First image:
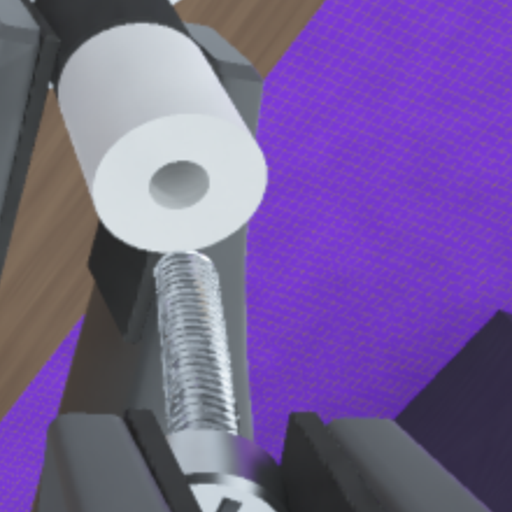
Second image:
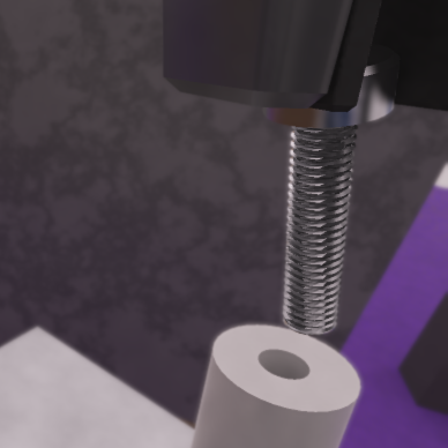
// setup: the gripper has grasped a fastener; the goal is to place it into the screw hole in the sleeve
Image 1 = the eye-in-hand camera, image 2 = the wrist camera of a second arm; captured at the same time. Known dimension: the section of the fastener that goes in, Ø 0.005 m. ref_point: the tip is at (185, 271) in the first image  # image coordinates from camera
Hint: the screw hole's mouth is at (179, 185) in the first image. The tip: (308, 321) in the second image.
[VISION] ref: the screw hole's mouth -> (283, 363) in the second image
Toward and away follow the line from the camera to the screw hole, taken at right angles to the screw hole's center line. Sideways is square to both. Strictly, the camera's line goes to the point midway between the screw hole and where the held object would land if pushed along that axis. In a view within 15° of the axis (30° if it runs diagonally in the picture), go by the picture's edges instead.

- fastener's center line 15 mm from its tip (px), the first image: (200, 401)
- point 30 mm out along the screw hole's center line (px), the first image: (306, 452)
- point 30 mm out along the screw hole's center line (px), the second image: (363, 97)
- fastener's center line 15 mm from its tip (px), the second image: (319, 188)
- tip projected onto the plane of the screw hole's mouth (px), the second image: (289, 383)
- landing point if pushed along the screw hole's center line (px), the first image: (160, 212)

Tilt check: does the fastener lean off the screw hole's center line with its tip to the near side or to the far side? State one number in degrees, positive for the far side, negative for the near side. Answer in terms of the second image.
+8

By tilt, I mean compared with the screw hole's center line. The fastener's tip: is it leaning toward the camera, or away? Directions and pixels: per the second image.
away

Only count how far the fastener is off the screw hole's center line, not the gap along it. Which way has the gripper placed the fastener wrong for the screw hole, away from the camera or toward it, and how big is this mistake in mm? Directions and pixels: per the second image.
Toward the camera, 3.2 mm.

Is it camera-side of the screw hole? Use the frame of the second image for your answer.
Yes.

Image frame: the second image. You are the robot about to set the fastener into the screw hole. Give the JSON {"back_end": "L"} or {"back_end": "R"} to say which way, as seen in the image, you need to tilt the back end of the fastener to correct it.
{"back_end": "R"}

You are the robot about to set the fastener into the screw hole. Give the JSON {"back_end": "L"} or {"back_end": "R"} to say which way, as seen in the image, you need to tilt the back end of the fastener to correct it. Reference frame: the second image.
{"back_end": "R"}

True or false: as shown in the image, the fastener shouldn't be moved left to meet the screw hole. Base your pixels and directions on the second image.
False

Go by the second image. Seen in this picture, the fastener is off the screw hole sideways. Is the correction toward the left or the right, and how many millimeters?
Toward the left, 1.1 mm
